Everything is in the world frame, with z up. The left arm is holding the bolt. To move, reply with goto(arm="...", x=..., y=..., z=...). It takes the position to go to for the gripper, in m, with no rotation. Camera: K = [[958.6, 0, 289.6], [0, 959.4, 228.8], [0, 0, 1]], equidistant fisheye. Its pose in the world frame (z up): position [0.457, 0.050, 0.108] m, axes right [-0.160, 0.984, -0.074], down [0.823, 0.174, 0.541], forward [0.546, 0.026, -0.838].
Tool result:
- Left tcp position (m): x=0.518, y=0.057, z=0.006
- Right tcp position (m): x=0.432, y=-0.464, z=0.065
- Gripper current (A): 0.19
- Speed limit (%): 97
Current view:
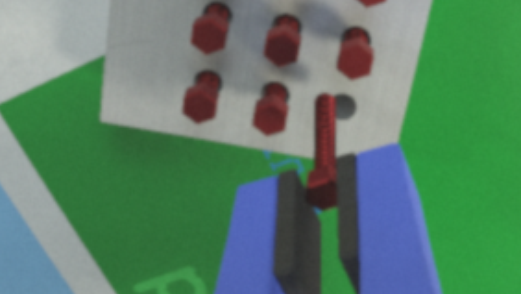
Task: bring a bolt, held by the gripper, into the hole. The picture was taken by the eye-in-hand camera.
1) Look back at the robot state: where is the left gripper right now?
x=0.518, y=0.057, z=0.006
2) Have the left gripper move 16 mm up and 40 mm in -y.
goto(arm="left", x=0.518, y=0.017, z=0.022)
